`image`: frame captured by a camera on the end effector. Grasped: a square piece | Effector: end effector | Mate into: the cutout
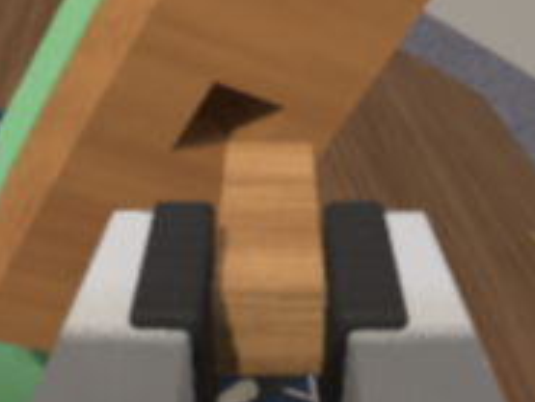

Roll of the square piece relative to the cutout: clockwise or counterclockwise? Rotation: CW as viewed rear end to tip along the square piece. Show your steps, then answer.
Across its tip, its midline runs from x=228, y=179 to x=310, y=179
Matched to the cutout, that would run from x=233, y=160 to x=303, y=198
So it's rolled about 31° counterclockwise
So: Counterclockwise
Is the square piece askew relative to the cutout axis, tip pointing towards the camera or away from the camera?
Away
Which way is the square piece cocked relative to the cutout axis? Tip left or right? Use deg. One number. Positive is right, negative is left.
13
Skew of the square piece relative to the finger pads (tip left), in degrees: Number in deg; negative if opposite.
0
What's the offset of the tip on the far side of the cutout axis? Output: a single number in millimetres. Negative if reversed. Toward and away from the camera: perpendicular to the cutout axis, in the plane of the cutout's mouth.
2.3
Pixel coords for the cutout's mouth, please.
x=228, y=129
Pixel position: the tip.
x=269, y=179
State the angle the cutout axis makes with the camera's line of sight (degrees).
40
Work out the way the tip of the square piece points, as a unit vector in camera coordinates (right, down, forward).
[0.01, -0.38, 0.92]
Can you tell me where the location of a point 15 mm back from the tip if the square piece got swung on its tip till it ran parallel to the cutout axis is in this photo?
x=314, y=266
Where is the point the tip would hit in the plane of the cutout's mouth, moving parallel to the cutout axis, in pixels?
x=246, y=135
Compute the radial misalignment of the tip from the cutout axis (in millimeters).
2.8
